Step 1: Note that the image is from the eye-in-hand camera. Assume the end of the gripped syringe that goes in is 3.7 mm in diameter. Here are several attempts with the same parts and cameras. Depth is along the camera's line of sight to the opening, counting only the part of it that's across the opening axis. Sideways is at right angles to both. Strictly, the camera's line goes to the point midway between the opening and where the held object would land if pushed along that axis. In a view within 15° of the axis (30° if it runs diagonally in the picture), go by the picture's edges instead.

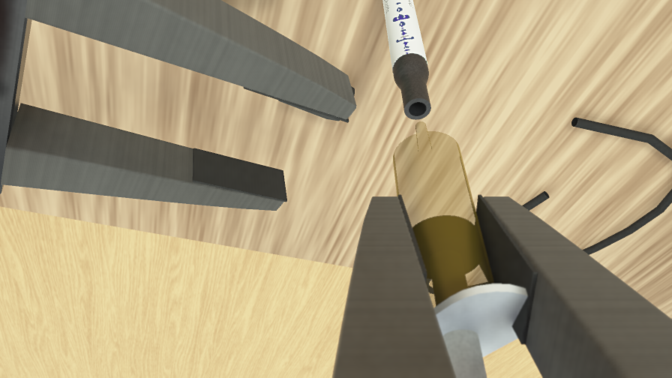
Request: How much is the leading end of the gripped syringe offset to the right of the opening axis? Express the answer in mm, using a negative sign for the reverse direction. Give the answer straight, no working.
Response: 0.0
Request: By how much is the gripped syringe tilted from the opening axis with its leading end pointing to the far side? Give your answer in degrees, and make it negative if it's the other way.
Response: 0
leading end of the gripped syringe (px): [420, 125]

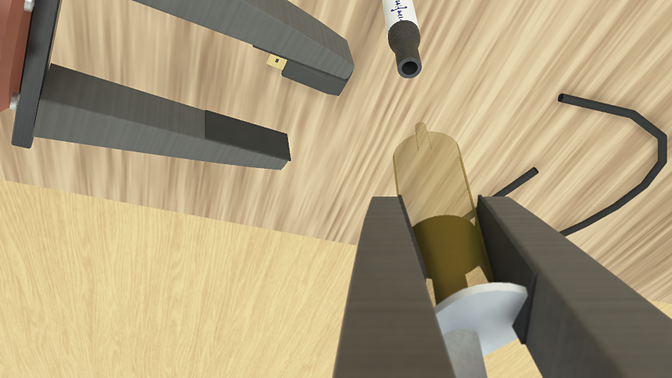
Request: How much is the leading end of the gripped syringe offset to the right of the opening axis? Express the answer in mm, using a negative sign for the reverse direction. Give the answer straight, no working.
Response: 0.0
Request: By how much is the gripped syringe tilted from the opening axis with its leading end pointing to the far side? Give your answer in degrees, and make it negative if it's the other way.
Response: 0
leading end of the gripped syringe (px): [420, 126]

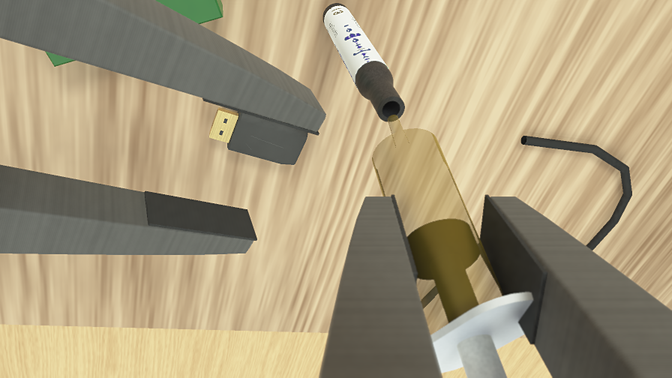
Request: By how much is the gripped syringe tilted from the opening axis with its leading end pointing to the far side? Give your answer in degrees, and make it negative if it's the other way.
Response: -13
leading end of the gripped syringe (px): [392, 118]

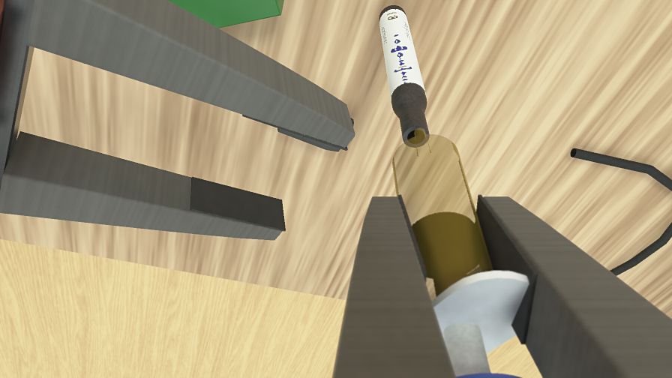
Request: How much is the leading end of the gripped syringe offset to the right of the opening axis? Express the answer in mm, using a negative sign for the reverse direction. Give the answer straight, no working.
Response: 1.2
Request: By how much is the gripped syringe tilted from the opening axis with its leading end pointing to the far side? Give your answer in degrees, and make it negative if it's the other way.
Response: 0
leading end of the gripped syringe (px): [419, 132]

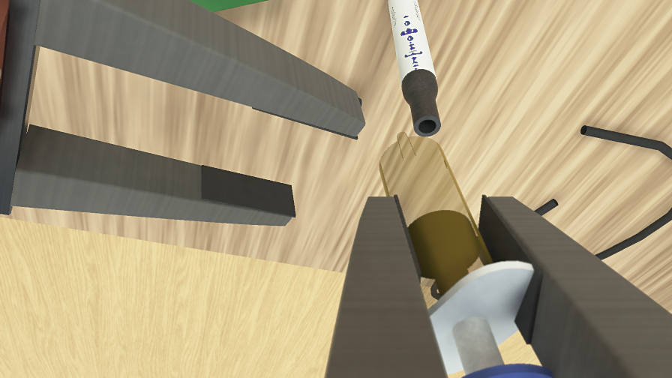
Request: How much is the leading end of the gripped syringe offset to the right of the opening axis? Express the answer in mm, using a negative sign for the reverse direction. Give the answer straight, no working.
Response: -7.6
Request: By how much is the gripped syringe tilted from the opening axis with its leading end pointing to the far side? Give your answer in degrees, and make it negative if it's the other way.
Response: 5
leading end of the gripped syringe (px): [401, 136]
